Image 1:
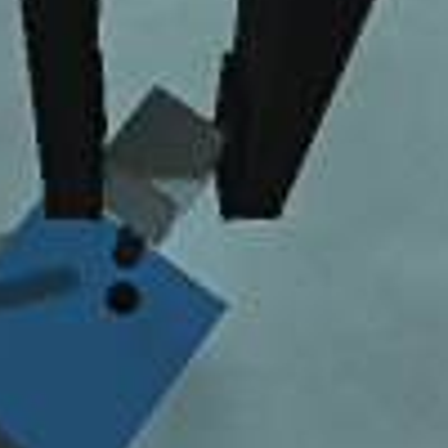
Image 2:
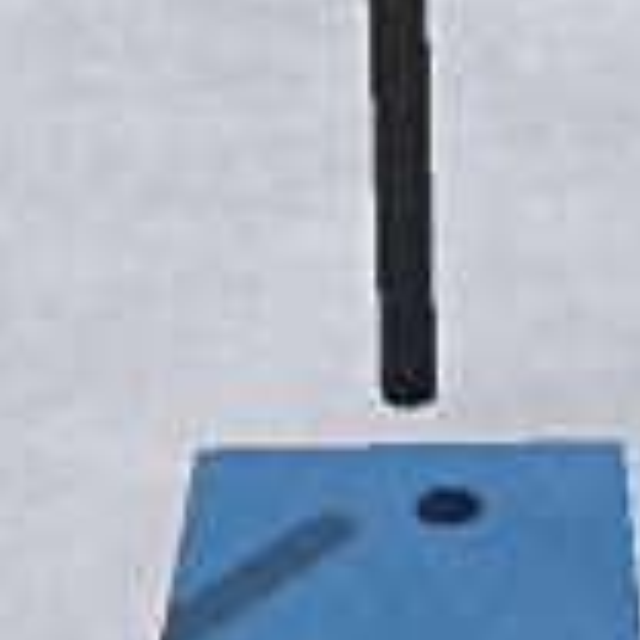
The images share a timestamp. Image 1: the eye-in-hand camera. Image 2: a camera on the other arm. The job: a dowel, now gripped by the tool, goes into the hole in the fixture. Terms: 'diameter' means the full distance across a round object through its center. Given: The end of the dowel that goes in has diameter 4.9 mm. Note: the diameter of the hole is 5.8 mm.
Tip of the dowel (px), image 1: (126, 255)
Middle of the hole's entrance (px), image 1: (121, 298)
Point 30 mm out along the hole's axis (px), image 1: (140, 265)
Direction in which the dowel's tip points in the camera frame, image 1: [0.00, 0.26, 0.96]
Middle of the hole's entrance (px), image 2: (448, 505)
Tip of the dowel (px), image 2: (408, 394)
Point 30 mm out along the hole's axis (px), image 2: (447, 186)
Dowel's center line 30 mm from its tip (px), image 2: (400, 74)
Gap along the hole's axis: 8.1 mm
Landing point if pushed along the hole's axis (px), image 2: (409, 476)
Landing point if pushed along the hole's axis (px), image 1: (122, 264)
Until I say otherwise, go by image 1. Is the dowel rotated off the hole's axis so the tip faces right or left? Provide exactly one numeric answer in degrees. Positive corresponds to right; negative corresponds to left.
1
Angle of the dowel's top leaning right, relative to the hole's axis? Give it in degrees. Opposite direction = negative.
-1
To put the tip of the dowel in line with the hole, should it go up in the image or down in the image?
Down
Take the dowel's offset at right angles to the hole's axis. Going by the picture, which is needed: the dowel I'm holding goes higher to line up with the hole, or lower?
lower
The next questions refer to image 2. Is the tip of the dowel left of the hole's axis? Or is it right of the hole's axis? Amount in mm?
Left, 3.3 mm
